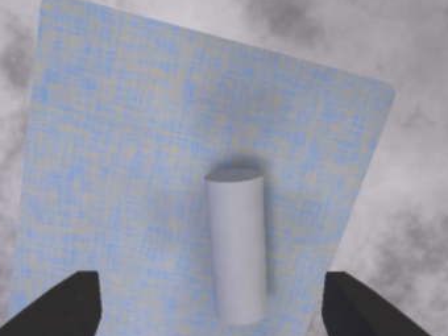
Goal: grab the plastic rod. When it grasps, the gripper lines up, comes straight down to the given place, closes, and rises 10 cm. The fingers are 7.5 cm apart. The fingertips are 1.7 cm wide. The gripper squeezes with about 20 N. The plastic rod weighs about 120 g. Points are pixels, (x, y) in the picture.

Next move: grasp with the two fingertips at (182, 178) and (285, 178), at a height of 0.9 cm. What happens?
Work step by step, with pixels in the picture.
Way in: clear.
The fingers overlap it by 3.1 cm from their tips.
Width at the pads: 4.1 cm
Once gripped, the pads press on it head-on.
Weight: about 120 g
Center of mass: (237, 246), 5.0 cm horizontally from the middle of where it's gripped
The pads can hold that.
Answer: It's held firmly, and lifts cleanly.
